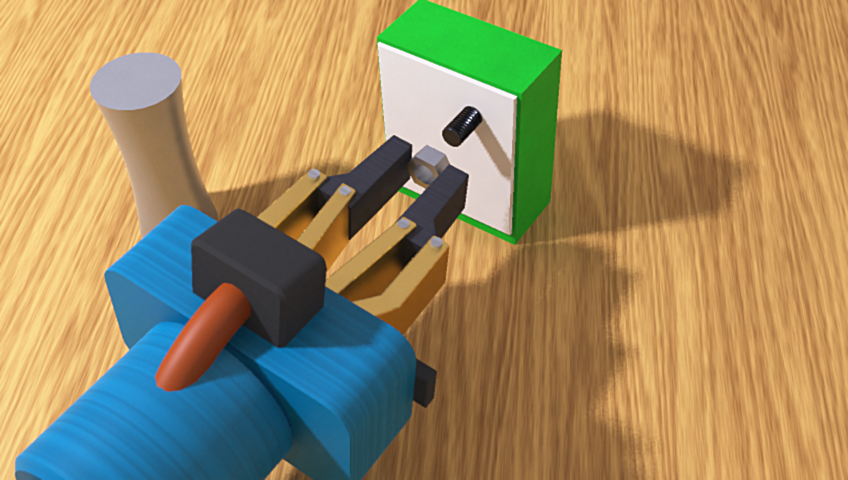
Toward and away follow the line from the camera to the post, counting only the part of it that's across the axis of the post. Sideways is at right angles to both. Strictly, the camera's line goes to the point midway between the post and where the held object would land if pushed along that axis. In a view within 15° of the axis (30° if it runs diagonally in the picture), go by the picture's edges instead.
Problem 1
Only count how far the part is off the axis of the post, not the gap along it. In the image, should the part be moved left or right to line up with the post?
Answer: Left
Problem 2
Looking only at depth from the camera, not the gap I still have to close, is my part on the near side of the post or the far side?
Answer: It's on the far side.
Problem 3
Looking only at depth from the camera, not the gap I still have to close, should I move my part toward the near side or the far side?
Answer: Toward the near side.
